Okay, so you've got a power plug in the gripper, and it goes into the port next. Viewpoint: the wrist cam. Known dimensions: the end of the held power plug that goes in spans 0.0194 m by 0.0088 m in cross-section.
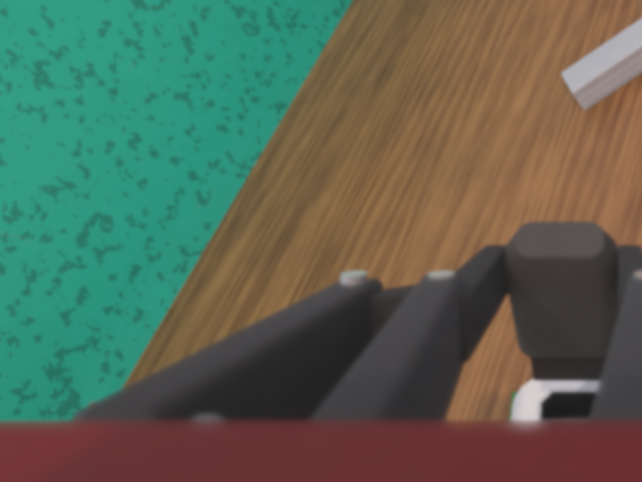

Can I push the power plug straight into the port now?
Yes. It's lined up and straight, so slide it straight in.
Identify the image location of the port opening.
(575, 406)
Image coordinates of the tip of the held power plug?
(571, 367)
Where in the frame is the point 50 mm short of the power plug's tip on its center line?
(560, 252)
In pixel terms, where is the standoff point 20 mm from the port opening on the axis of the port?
(571, 371)
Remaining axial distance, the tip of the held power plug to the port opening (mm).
23 mm
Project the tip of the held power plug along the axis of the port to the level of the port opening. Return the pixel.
(575, 406)
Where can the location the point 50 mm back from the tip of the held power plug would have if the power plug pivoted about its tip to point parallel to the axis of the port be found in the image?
(560, 252)
